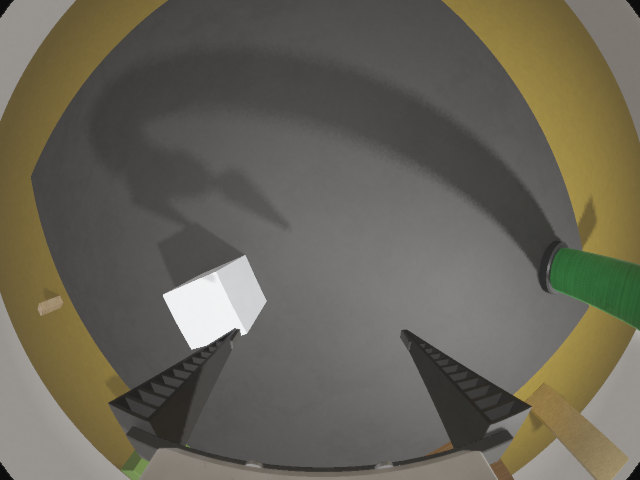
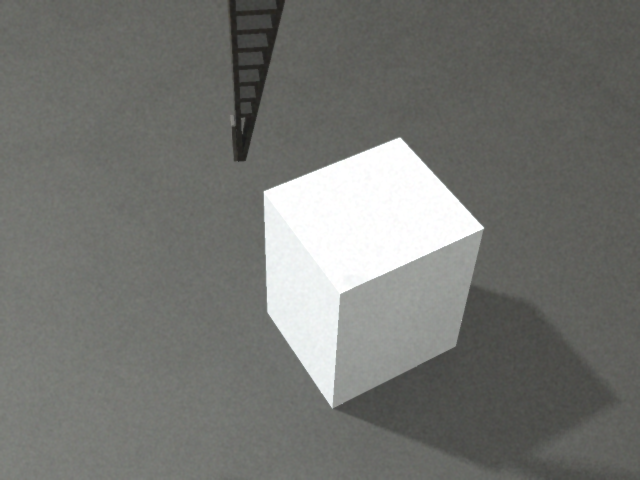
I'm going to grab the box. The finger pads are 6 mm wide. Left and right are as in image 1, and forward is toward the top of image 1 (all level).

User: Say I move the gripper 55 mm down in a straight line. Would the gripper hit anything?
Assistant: No
